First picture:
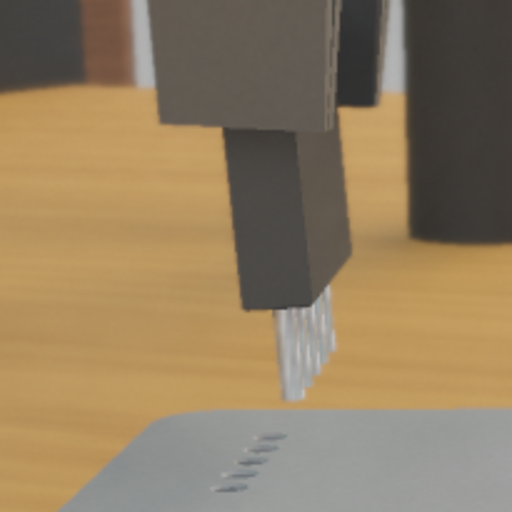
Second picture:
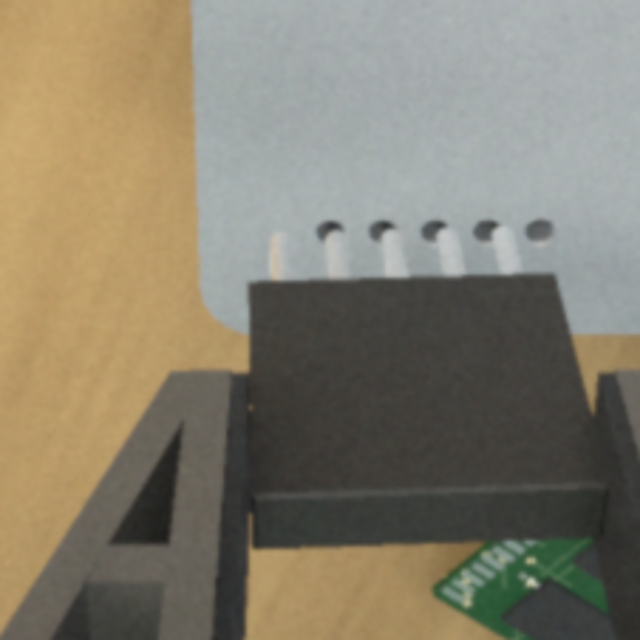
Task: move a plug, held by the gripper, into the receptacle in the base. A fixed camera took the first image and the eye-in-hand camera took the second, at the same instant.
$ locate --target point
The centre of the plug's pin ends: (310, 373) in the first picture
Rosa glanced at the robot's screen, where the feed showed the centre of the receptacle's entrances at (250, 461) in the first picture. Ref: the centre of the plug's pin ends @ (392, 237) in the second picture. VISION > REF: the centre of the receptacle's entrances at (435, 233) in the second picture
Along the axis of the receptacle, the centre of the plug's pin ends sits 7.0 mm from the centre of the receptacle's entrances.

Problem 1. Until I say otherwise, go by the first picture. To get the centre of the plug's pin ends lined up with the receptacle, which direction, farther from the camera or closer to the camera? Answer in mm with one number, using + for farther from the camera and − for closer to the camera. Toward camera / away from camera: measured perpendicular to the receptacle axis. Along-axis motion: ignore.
-3.9

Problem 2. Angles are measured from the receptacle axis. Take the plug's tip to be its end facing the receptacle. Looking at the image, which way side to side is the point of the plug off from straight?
Right

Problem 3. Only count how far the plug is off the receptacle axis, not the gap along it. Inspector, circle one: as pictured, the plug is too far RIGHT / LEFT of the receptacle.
Right
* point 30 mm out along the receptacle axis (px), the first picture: (236, 122)
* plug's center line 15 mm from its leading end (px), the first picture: (293, 209)
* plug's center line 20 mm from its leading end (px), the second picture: (414, 402)
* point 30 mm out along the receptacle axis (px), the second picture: (469, 464)
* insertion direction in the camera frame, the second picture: [-0.02, -0.45, 0.89]
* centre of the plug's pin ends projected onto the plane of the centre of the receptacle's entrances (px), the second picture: (387, 192)
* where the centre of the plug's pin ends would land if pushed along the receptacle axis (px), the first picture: (312, 449)
